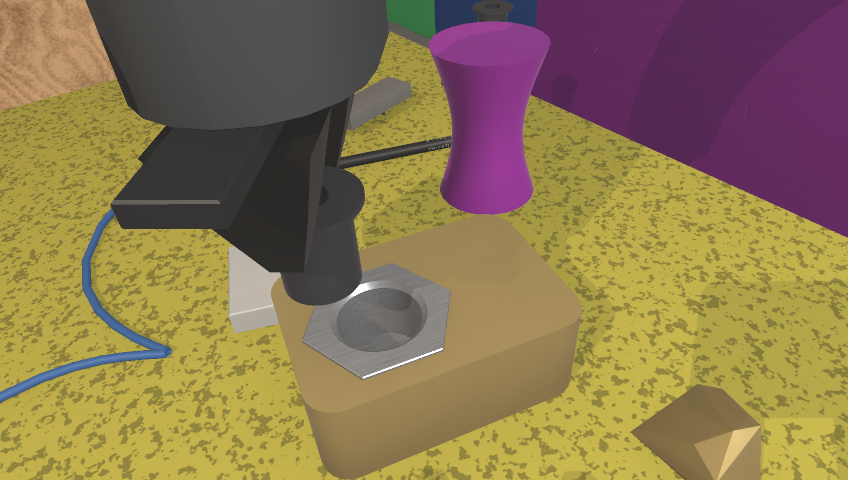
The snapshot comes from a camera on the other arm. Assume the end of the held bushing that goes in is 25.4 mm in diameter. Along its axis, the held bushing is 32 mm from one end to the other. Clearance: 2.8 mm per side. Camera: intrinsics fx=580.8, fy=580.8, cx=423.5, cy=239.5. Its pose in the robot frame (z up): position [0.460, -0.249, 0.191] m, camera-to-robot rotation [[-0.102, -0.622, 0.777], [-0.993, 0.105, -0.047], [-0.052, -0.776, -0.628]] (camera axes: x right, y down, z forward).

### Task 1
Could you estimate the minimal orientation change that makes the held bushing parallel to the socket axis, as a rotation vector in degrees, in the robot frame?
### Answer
[0, 0, 0]
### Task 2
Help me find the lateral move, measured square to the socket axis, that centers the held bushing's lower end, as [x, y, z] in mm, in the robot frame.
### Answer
[4.3, -15.8, 0.0]
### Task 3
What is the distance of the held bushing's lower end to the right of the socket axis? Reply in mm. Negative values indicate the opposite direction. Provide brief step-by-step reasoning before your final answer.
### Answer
Bottom at (323, 277), socket at (378, 313)
Gap along the axis ≈ 23.8 mm
Pushed straight in, it lands at (334, 327)
Its miss has a component of 46.3 px to the left
Scale that way ≈ 2.85 px/mm
Offset = 46.3 / 2.85 = 16.2 mm
Answer: -16.2
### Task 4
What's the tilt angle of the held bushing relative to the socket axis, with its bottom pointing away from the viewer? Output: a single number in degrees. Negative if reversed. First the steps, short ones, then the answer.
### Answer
Bottom at (323, 277)
10 mm back along its center line: (318, 254)
If it were straight, that would be at (318, 254)
The difference has a component of 0.0 px away from the viewer
At about 2.0 px/mm, that's 0.0 / 2.0 = 0.0 mm
Its top leans asin(0.0 / 10) = 0° that way
Answer: 0
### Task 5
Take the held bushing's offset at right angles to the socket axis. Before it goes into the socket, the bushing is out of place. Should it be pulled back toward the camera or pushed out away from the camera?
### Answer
Pushed out
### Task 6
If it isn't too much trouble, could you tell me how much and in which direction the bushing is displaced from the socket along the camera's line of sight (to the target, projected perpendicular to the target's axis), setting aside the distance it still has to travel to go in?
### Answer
2.4 mm toward the camera
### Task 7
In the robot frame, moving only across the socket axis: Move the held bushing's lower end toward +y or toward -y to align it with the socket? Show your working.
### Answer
Move to the right ≈ 16.2 mm, along [0.12, -0.99, 0.00]
Move away from the viewer ≈ 2.4 mm, along [0.99, 0.12, 0.00]
y: 16.2 × -0.99 + 2.4 × 0.12 = -15.8 mm
Answer: -y
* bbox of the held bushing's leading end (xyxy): [284, 252, 362, 305]
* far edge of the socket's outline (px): (372, 285)
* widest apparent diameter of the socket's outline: 87 px
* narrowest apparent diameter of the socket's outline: 62 px
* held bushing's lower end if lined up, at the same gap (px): (371, 263)
